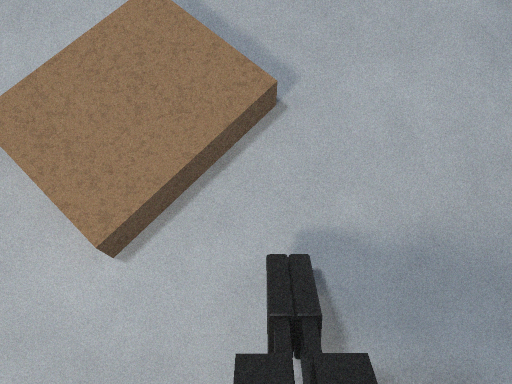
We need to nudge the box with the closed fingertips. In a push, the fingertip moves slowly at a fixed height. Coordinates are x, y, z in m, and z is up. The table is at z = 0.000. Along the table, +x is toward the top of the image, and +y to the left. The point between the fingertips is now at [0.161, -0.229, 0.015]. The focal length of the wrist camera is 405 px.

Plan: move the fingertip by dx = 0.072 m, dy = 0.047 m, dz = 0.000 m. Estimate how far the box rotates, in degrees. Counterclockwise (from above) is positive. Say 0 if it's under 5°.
10

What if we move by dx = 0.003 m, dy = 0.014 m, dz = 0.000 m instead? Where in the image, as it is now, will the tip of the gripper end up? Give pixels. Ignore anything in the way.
[254, 266]

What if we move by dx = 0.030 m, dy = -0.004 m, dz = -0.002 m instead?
[295, 206]

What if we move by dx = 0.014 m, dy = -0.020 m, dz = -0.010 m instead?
[329, 245]
